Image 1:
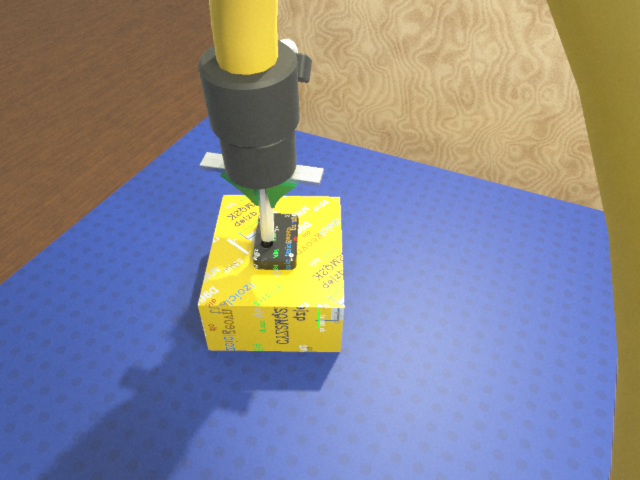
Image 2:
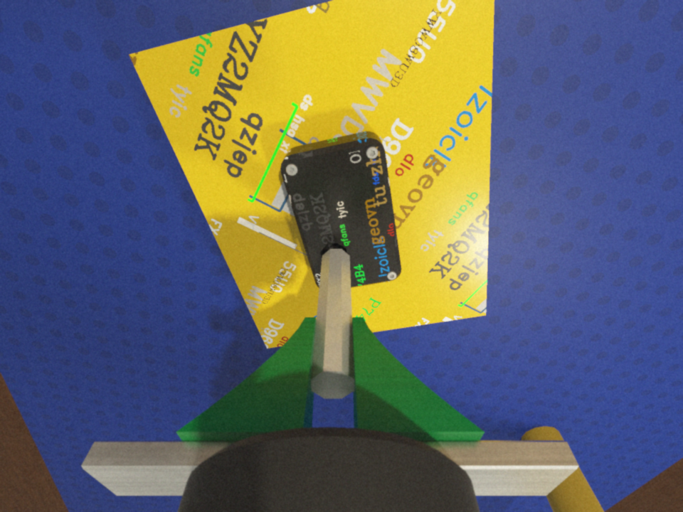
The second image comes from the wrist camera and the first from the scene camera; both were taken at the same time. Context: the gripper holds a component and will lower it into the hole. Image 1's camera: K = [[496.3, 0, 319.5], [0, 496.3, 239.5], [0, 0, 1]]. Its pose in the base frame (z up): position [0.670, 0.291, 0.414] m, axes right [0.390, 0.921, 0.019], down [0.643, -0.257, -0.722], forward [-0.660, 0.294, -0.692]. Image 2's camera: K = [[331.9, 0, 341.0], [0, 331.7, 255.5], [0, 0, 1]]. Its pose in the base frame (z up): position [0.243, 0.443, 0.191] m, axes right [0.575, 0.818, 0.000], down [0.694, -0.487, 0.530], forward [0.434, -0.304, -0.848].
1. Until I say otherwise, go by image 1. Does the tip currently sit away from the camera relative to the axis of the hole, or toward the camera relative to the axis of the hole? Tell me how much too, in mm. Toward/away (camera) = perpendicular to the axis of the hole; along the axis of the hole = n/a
Away, 1 mm
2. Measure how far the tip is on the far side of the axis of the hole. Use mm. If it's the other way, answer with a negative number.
1
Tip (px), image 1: (268, 237)
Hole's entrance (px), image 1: (266, 243)
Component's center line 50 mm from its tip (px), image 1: (265, 199)
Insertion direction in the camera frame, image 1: [-0.02, 0.72, 0.69]
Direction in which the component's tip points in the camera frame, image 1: [-0.02, 0.72, 0.69]
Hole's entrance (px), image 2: (334, 255)
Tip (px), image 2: (336, 260)
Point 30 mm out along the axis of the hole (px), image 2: (332, 293)
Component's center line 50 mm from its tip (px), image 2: (333, 340)
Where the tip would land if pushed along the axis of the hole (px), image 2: (336, 252)
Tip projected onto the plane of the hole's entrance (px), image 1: (268, 242)
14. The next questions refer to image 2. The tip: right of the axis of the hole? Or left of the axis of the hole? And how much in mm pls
Right, 1 mm
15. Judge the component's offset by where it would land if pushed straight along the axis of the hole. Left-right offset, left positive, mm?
-1 mm
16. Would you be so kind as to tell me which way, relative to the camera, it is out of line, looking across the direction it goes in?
Toward the camera
